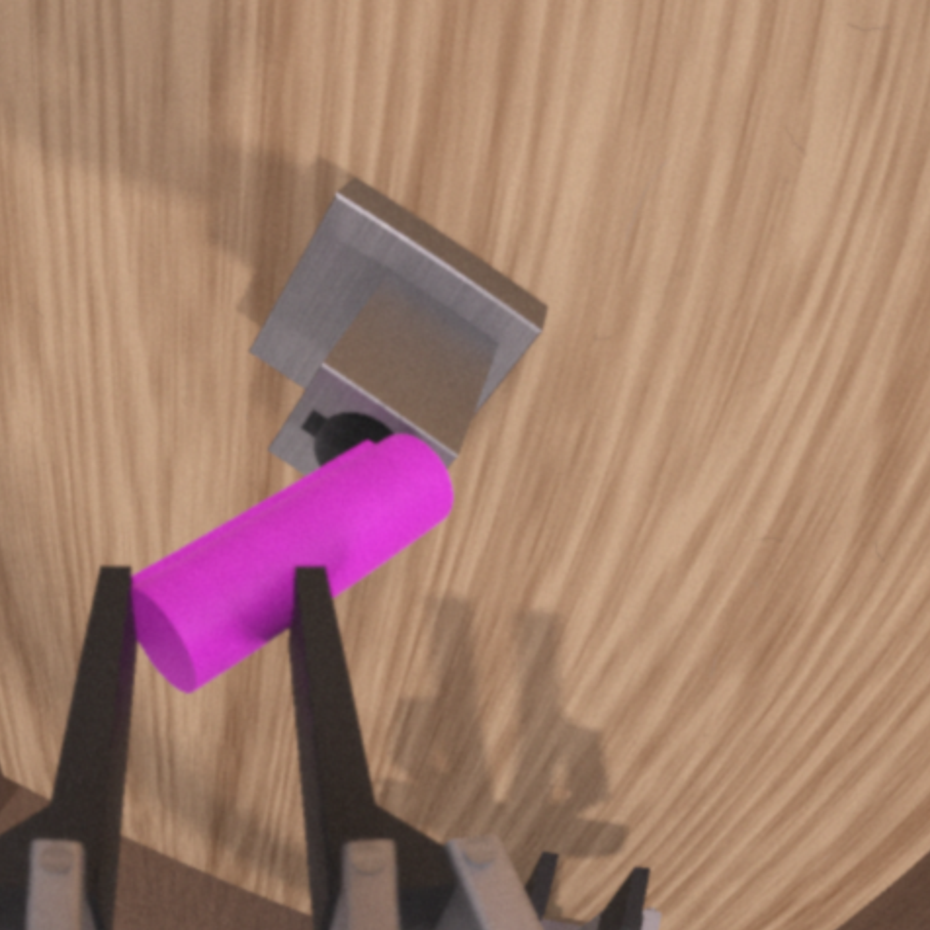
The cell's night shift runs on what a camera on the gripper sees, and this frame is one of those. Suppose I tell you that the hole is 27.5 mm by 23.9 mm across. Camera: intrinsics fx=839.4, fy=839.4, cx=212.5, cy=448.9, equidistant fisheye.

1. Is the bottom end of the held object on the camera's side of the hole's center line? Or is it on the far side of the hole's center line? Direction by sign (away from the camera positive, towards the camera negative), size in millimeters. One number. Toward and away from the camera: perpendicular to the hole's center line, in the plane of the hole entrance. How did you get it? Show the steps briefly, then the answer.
Tip at (414, 479), hole at (358, 453)
Gap along the axis ≈ 15.0 mm
Pushed straight in, it lands at (429, 445)
Its miss has a component of 39.7 px towards the camera
Scale that way ≈ 3.32 px/mm
Offset = 39.7 / 3.32 = 12.0 mm
Final answer: -12.0
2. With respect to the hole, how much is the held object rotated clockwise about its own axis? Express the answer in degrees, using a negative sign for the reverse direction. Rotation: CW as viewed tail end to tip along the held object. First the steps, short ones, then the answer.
Across its tip, its midline runs from (372, 453) to (458, 508)
Matched to the hole, that would run from (378, 437) to (451, 524)
So it's rolled about 25° counterclockwise
Final answer: -25
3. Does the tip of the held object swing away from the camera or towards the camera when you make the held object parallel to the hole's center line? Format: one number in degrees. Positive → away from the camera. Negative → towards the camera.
10
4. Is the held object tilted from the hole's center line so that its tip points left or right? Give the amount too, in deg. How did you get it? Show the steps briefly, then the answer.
Tip at (414, 479)
50 mm back along its center line: (245, 588)
If it were straight, that would be at (344, 631)
The difference has a component of 108.5 px left
At about 5.31 px/mm, that's 108.5 / 5.31 = 20.4 mm
Its tail end leans asin(20.4 / 50) = 24° that way, so its tip points right
Final answer: Right, 24 degrees
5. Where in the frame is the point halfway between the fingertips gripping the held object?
(212, 608)
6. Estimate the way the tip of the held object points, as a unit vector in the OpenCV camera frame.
[0.78, -0.40, 0.48]
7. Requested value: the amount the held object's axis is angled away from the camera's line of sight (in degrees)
51 degrees
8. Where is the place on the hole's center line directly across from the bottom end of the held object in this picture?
(339, 487)
